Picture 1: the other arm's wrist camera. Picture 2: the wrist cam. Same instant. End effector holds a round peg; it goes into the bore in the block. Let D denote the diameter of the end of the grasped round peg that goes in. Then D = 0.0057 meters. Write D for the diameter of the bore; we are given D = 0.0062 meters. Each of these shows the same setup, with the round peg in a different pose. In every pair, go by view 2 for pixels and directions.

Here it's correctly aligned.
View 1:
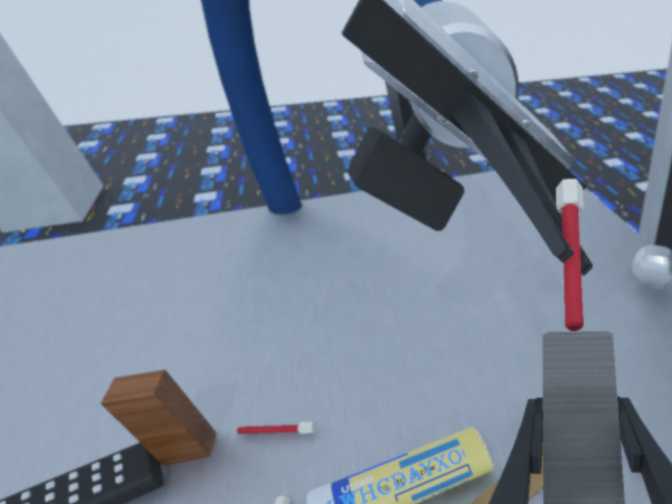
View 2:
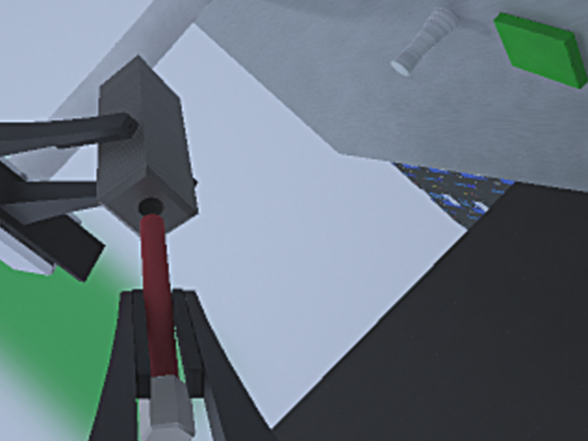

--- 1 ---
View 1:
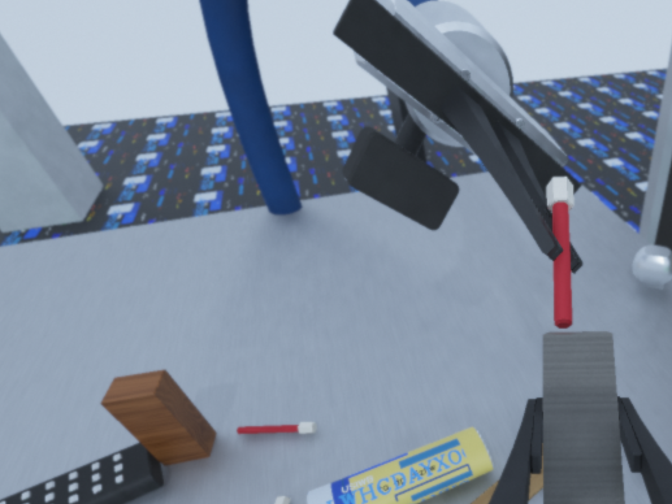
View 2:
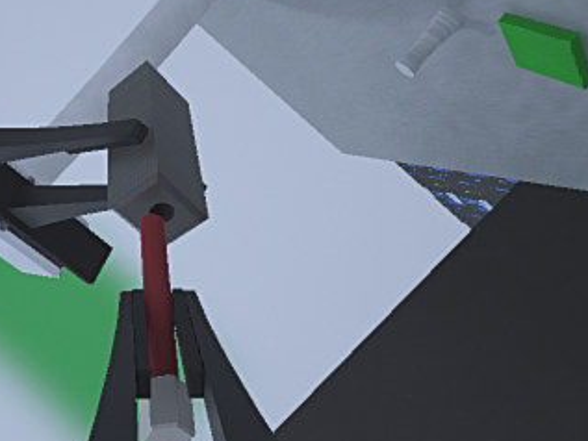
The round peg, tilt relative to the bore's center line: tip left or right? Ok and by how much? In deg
0 degrees
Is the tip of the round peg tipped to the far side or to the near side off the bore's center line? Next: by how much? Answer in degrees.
0 degrees

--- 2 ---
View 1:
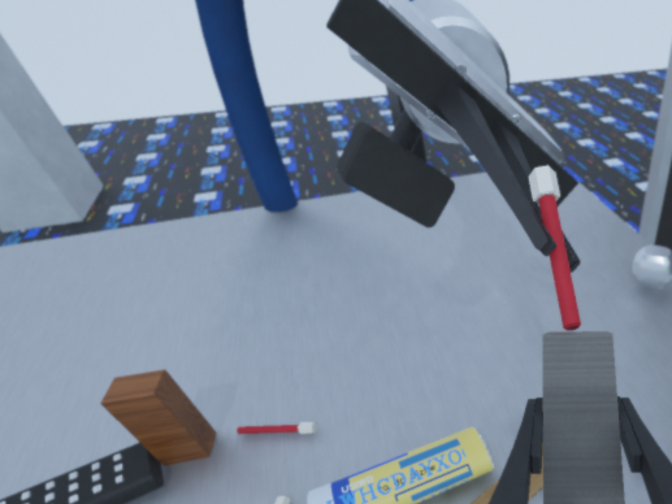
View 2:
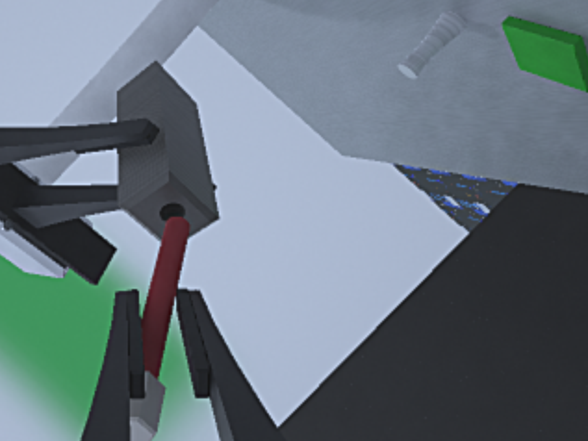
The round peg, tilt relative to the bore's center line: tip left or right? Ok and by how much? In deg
right, 13 degrees
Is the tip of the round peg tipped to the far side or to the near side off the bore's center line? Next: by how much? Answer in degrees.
far side, 3 degrees

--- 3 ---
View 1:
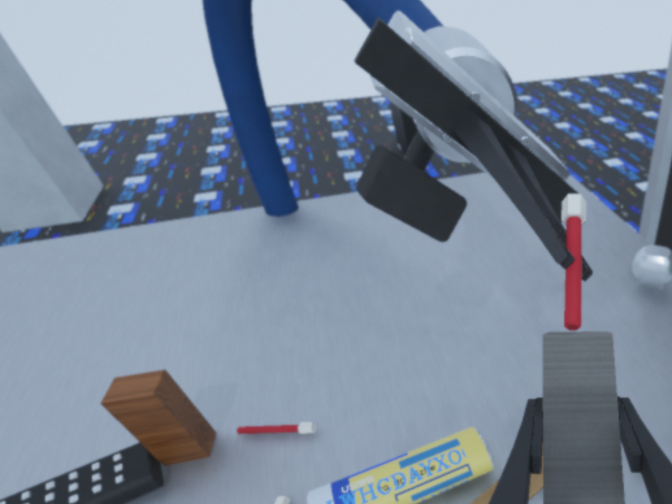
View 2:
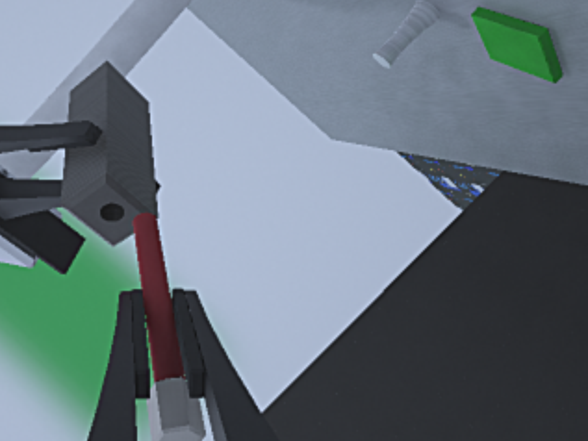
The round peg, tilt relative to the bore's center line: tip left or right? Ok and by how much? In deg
left, 4 degrees

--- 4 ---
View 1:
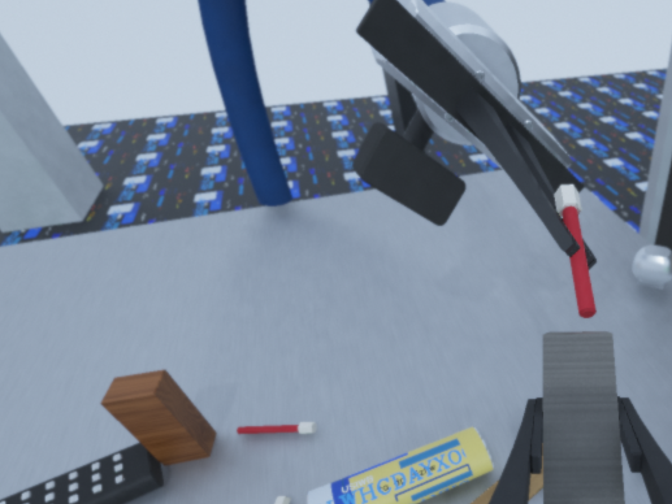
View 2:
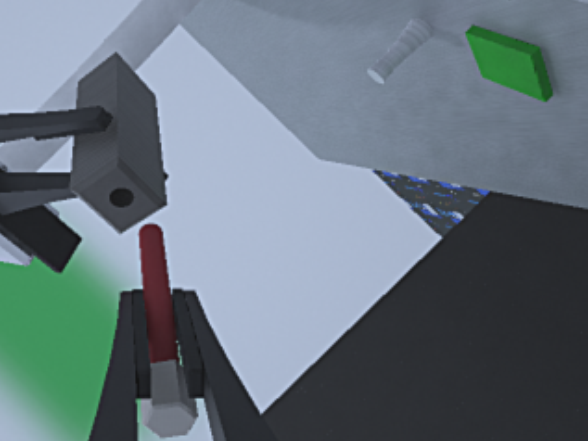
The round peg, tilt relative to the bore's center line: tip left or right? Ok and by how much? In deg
left, 1 degree
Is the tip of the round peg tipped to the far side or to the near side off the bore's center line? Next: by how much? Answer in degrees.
far side, 8 degrees
